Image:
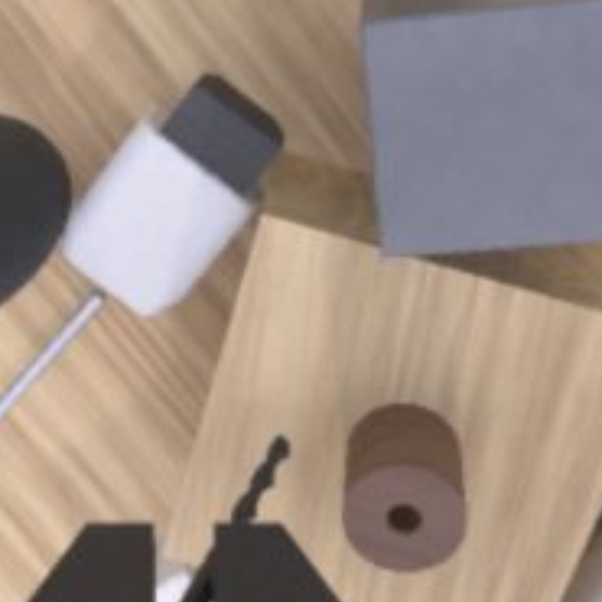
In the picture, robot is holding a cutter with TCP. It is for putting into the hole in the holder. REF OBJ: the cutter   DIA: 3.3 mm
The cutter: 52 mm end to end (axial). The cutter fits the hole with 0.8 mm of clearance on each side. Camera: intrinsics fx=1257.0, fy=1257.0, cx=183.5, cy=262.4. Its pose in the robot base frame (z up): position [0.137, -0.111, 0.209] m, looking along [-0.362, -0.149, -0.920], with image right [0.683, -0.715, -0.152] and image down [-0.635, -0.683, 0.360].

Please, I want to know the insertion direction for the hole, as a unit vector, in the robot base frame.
[0.00, 0.00, -1.00]
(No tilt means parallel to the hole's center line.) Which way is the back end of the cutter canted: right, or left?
It's canted left.
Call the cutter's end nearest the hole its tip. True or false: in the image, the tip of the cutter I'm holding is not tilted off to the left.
True
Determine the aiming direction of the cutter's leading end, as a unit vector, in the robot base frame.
[0.13, -0.14, -0.98]
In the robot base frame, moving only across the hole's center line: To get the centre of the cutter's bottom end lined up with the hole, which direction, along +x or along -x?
+x
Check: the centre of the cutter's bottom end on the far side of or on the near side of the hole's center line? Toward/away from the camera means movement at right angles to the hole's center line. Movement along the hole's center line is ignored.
near side
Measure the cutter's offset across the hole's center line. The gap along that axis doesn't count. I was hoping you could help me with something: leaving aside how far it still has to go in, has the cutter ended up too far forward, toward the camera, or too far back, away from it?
forward
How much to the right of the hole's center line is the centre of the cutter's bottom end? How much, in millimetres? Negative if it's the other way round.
-18.0
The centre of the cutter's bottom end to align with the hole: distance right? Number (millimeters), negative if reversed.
18.0
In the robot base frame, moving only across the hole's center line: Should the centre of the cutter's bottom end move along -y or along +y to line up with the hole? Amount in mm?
-y, 21.7 mm
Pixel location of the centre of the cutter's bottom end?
[284, 443]
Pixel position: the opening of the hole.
[404, 520]
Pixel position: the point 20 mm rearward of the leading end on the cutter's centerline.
[243, 516]
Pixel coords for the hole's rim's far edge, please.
[402, 534]
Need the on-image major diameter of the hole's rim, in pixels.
34 px
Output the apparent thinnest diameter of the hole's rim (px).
28 px
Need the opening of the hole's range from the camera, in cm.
19.2 cm
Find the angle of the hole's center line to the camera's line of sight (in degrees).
33°
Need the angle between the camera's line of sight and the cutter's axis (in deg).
32°
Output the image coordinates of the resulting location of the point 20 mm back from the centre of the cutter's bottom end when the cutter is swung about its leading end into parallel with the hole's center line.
[271, 520]
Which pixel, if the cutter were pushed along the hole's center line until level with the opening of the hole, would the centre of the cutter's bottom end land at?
[285, 434]
